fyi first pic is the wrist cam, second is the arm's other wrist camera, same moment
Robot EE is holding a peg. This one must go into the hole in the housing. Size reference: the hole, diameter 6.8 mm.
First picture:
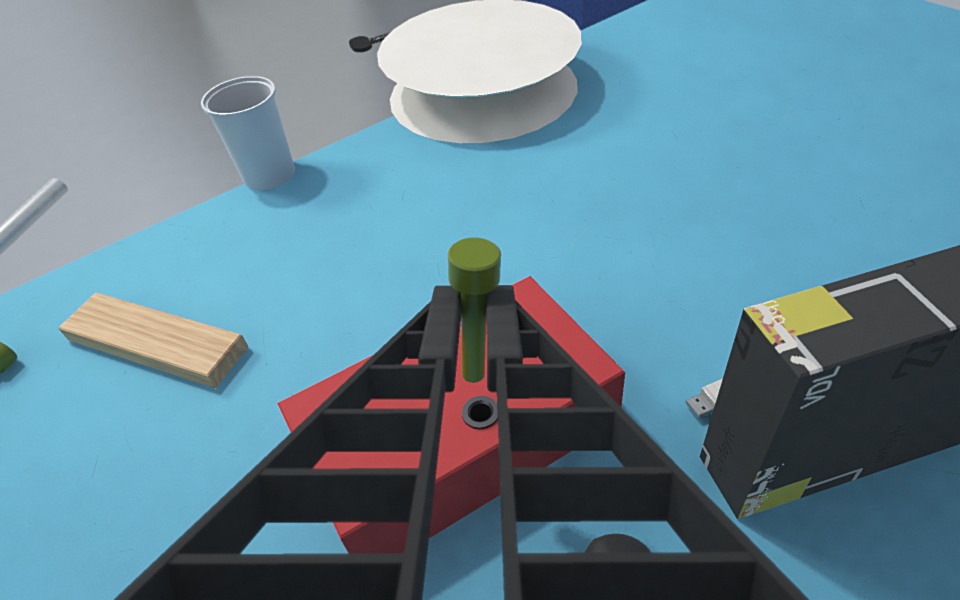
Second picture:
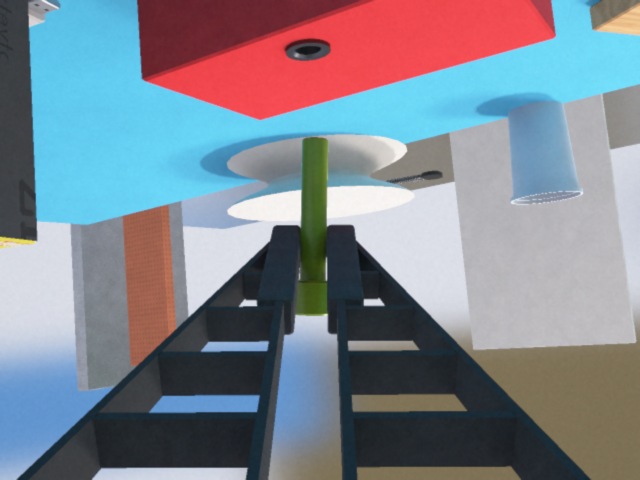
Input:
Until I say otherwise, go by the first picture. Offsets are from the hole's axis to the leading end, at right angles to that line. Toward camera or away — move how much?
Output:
4.0 mm away from the camera.
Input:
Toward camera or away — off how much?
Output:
4.0 mm toward the camera.
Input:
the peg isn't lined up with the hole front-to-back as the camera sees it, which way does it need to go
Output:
back, away from the camera
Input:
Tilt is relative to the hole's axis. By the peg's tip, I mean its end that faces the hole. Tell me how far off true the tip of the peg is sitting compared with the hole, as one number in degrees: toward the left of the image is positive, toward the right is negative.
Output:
7°
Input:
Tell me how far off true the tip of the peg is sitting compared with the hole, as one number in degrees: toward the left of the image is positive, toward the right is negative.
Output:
7°
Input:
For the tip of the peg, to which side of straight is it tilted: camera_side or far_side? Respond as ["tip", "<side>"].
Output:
["tip", "camera_side"]
